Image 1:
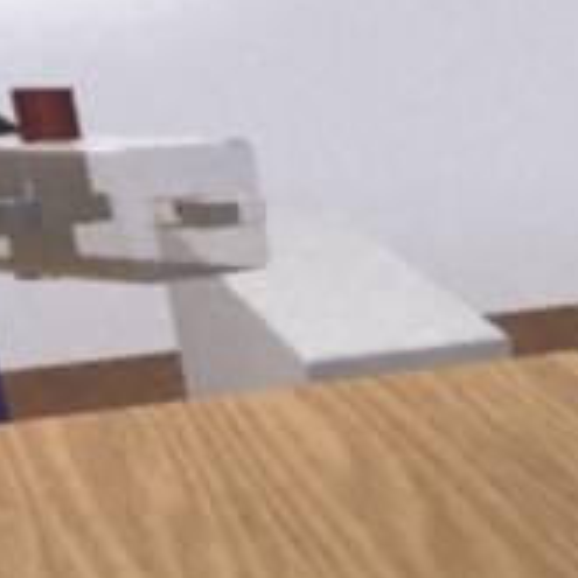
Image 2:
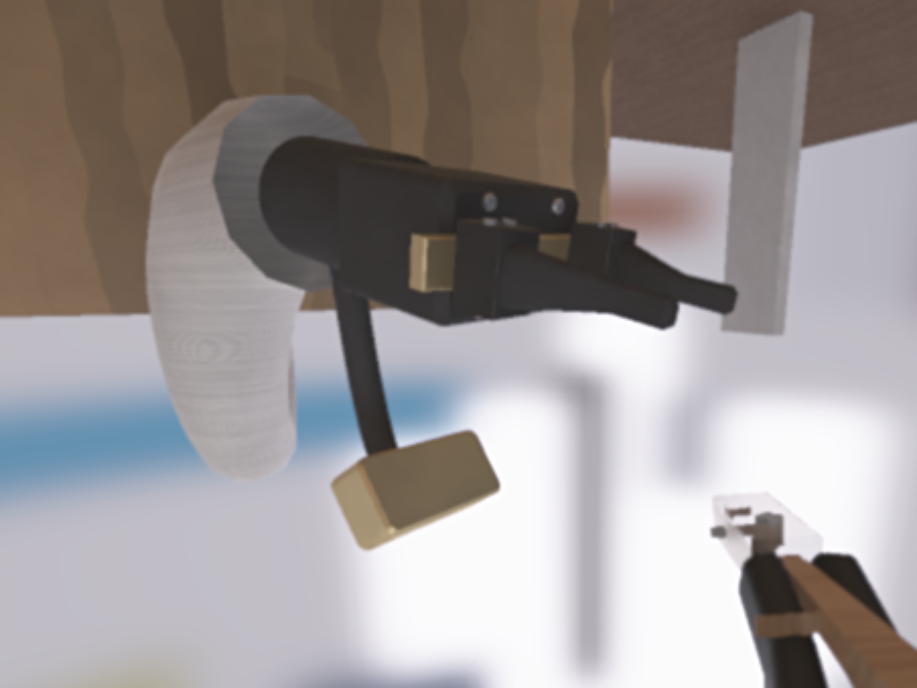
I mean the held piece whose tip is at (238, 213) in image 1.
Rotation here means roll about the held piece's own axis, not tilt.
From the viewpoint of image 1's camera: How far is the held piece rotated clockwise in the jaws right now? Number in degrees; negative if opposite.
4.3
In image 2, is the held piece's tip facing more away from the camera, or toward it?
Away
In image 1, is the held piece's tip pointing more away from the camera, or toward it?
Toward
